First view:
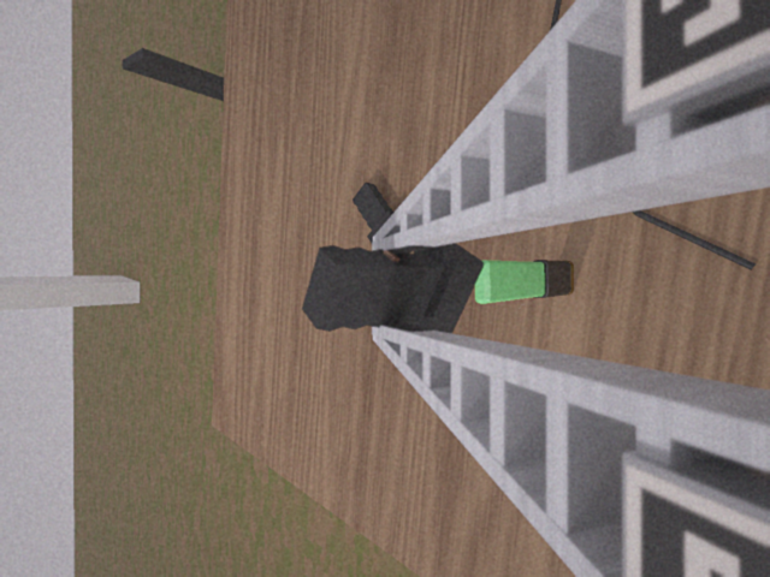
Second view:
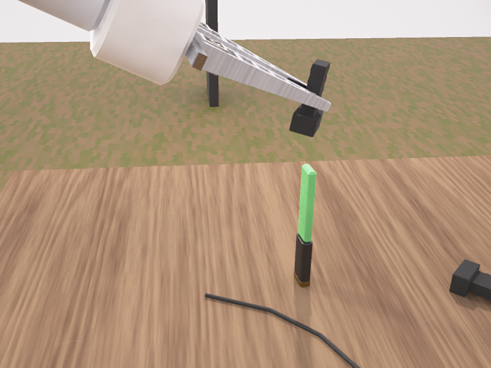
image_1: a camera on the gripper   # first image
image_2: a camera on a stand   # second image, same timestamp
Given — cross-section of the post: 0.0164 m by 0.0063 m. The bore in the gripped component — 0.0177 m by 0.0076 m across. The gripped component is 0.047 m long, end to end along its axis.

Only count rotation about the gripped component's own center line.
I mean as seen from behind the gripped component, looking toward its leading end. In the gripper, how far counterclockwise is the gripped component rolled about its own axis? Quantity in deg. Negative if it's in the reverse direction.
-31

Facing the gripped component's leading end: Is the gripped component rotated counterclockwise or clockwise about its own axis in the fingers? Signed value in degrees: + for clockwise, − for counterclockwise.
-31

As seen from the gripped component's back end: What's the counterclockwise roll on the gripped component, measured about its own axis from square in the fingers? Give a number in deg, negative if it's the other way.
-31

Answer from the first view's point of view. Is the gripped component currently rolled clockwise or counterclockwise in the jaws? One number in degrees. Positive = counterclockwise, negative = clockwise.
-31
